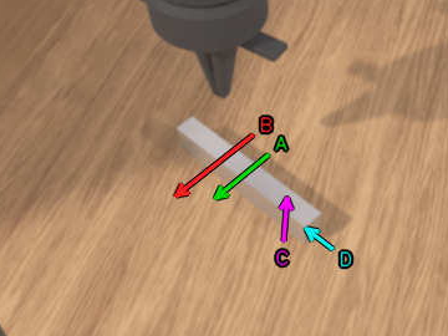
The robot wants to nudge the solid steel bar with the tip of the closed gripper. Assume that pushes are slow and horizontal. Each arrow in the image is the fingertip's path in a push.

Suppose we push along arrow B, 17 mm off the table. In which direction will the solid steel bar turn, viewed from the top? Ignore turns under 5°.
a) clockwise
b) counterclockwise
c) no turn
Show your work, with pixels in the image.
The push goes from [252, 135] to [176, 195].
In the image, it goes mostly left.
The center of mass is at [246, 177].
The push's line passes above the center of mass.
Pushing left, above the center of mass, turns it counterclockwise.
Answer: b
